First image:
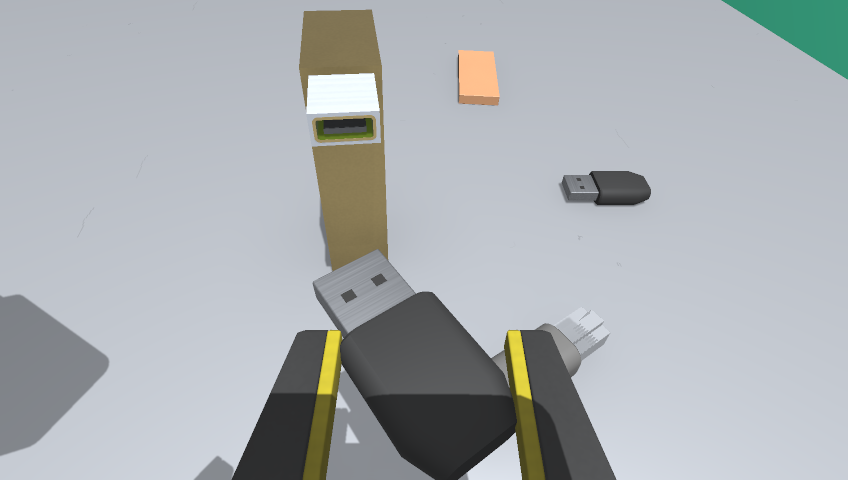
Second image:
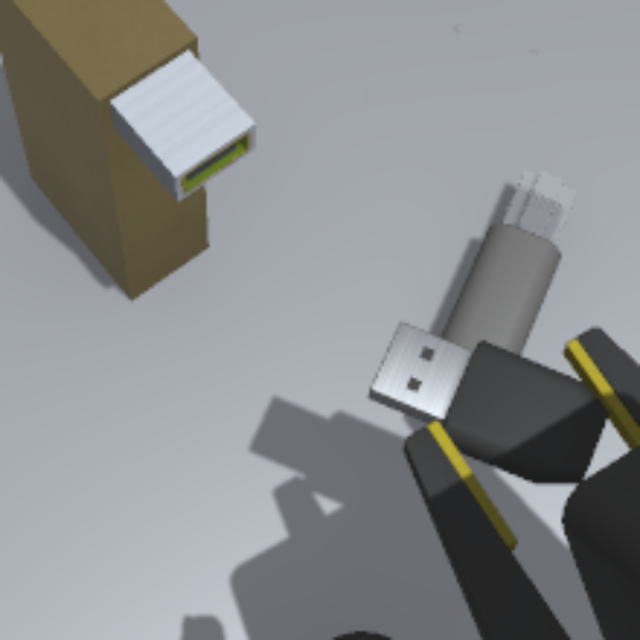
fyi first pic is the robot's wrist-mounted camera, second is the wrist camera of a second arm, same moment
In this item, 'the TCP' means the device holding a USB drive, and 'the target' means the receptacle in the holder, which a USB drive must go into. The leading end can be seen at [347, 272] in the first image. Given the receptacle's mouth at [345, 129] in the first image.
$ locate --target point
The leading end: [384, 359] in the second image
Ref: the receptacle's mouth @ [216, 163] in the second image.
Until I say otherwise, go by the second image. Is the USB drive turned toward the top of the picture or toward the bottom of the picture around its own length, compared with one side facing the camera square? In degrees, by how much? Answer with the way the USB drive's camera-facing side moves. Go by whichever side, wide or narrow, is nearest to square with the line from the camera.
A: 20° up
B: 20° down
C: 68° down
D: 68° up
A
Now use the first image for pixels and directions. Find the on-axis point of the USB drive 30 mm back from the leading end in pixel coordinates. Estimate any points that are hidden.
[462, 424]
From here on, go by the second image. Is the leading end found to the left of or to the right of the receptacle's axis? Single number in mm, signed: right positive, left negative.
-0.7
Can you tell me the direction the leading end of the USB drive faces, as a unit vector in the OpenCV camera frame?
[-0.91, -0.38, 0.16]
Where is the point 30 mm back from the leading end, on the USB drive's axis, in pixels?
[568, 436]
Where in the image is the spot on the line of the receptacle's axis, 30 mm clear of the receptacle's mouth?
[336, 298]
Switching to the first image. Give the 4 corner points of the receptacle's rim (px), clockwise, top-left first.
[314, 120], [372, 117], [373, 137], [317, 140]
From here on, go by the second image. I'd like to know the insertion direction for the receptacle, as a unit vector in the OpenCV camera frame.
[-0.62, -0.69, 0.37]
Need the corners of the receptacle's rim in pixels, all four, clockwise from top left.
[184, 176], [247, 133], [247, 149], [185, 192]
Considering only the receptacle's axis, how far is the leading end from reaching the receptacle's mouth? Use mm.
42.3 mm
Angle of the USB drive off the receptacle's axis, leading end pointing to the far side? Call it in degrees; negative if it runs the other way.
-10
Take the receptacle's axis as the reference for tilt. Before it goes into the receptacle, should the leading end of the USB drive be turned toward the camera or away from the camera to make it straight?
away
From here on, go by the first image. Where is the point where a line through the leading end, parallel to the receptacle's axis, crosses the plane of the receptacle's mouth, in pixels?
[341, 129]
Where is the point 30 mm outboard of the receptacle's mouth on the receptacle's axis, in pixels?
[349, 220]
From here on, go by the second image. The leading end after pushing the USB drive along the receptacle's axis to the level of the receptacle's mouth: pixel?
[212, 165]
